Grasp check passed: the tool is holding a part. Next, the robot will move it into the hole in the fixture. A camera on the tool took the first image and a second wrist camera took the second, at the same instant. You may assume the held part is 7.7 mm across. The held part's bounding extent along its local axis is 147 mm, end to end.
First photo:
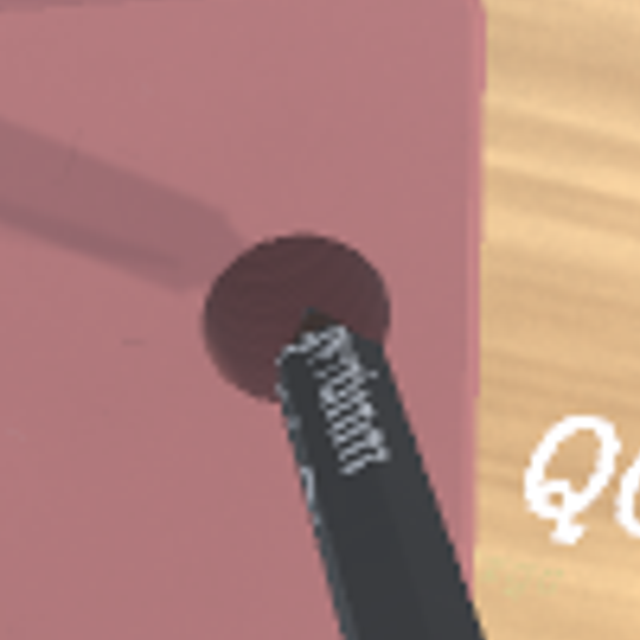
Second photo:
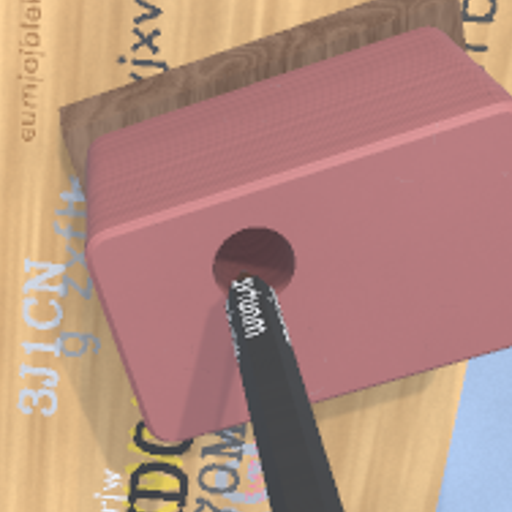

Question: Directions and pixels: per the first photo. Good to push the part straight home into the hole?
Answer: Yes. It's lined up and straight, so slide it straight in.
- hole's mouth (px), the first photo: (296, 320)
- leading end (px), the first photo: (311, 311)
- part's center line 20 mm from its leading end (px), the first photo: (355, 454)
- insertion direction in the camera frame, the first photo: [0.00, -0.48, 0.88]
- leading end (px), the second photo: (242, 272)
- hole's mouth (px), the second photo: (254, 266)
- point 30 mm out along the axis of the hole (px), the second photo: (279, 355)
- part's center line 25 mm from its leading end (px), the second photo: (262, 346)
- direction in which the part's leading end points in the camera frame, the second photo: [-0.02, -0.57, 0.82]
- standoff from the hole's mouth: 2.6 mm
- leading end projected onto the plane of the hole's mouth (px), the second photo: (241, 266)
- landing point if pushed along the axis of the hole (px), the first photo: (306, 294)
